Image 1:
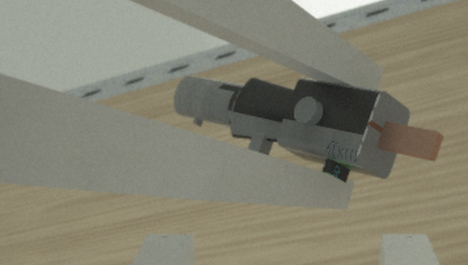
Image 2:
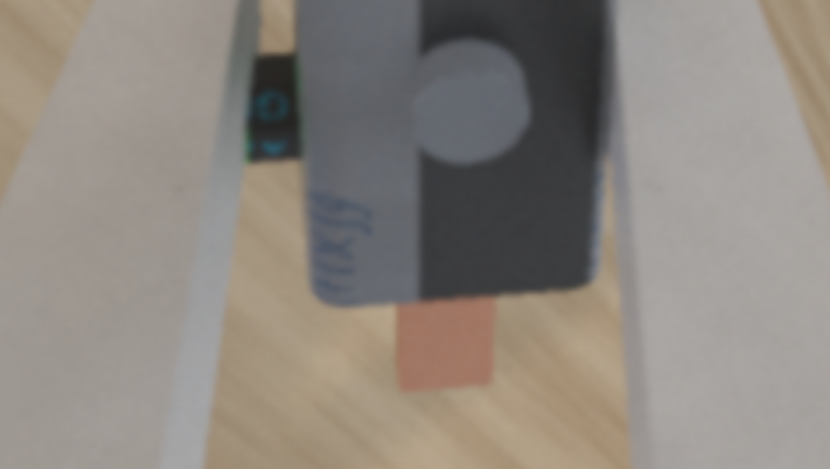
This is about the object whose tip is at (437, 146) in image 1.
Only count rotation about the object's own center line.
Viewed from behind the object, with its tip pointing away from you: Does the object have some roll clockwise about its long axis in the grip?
No

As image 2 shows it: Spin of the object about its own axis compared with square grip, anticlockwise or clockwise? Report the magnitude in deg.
7° anticlockwise

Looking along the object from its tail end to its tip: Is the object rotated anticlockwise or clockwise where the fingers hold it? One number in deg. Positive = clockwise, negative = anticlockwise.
-7

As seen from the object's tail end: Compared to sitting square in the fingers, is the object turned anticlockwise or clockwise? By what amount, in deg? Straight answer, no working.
7° anticlockwise
